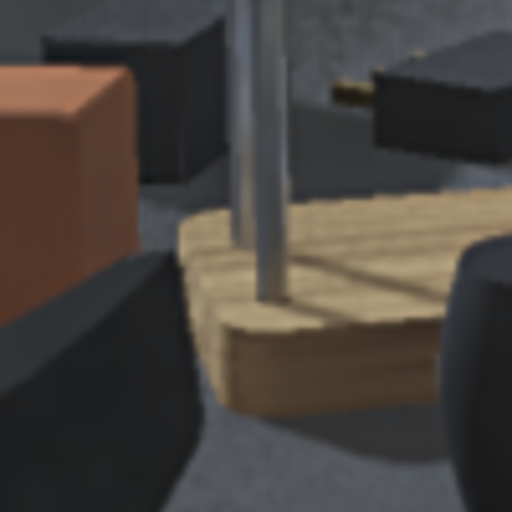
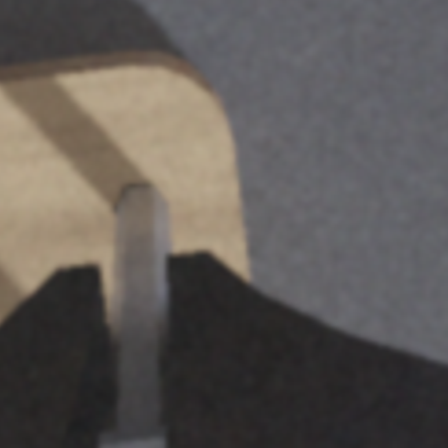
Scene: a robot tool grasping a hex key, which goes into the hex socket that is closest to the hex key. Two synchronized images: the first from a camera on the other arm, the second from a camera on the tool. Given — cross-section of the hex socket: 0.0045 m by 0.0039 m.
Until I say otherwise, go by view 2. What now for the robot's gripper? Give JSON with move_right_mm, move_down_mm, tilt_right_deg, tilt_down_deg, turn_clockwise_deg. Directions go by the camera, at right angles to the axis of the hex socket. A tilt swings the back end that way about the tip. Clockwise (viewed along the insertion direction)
{"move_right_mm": -0.1, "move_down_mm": 0.0, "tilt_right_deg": 0, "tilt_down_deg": 0, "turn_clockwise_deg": 0}
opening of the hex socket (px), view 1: (274, 299)
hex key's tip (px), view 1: (273, 298)
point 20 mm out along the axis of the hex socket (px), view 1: (271, 141)
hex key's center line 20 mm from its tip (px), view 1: (270, 140)
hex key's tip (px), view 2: (142, 208)
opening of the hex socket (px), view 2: (140, 208)
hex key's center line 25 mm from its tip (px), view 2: (142, 278)
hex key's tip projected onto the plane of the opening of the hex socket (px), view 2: (142, 207)
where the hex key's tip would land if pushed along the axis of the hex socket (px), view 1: (273, 299)
